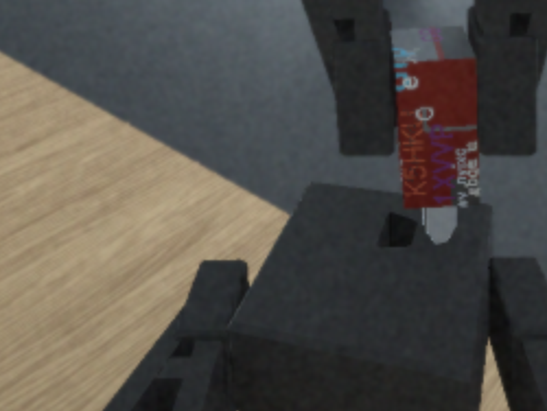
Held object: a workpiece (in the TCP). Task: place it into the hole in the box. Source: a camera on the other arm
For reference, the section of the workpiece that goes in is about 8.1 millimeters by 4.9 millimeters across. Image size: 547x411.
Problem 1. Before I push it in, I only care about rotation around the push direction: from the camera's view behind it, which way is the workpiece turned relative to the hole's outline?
Counterclockwise
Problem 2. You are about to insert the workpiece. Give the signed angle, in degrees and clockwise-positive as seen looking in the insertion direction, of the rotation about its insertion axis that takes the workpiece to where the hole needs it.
+16°
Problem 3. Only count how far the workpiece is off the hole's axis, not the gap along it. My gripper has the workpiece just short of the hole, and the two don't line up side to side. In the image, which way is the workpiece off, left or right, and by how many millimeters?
Right, 6.2 mm
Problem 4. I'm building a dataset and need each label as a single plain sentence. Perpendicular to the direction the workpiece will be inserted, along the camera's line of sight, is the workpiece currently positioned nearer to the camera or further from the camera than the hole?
It is positioned nearer to the camera.
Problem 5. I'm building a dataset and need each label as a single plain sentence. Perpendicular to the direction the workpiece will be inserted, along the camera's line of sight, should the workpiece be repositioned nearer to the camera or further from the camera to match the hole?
It should be repositioned further from the camera.
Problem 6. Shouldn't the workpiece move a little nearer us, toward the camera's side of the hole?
No
